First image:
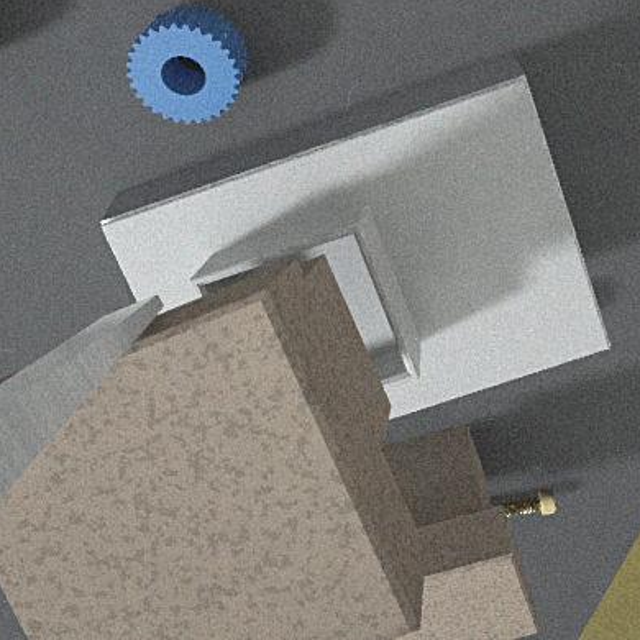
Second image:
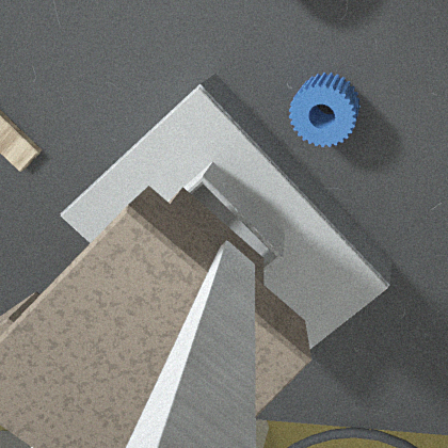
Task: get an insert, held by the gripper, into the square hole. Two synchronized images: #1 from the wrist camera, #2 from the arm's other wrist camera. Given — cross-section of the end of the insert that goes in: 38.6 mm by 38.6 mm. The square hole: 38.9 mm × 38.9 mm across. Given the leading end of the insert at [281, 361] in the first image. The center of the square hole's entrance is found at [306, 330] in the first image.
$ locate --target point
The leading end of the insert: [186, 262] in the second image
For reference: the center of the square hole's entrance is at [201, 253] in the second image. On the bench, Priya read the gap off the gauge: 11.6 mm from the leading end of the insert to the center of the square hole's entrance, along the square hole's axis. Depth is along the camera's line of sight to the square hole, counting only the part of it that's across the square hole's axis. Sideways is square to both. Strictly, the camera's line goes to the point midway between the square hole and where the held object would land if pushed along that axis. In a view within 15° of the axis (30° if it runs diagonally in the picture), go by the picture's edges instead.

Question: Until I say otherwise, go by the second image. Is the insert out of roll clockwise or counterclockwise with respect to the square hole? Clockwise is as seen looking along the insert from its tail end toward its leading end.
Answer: Counterclockwise

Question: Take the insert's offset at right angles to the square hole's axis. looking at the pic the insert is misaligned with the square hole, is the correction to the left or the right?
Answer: to the right

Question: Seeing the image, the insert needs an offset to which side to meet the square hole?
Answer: The right

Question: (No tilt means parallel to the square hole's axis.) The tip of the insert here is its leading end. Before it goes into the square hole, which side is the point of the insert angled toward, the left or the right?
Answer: It's angled toward the left.

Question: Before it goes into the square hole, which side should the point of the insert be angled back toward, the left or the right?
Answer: It should be angled back toward the right.

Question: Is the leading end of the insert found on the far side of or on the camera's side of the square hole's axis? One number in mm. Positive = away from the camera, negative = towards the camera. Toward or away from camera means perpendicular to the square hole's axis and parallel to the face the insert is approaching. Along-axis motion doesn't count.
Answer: -1

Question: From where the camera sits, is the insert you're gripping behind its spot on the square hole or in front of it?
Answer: In front

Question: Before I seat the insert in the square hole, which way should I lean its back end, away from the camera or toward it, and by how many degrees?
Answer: Away from the camera, by 7 degrees.
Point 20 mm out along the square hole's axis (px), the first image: [289, 375]
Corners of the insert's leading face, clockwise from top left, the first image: [171, 316], [324, 253], [391, 405], [240, 464]
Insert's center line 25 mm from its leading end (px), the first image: [245, 417]
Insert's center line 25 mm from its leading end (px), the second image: [170, 299]
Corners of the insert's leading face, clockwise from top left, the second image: [182, 186], [264, 258], [189, 334], [105, 266]
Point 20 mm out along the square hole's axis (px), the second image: [188, 283]
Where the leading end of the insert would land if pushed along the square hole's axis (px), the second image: [194, 246]
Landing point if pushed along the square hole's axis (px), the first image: [292, 336]

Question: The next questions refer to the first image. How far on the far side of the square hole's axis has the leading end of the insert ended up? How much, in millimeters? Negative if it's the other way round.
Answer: 3

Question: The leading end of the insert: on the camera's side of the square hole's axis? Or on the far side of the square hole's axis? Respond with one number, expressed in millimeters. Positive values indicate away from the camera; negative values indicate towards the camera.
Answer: 3
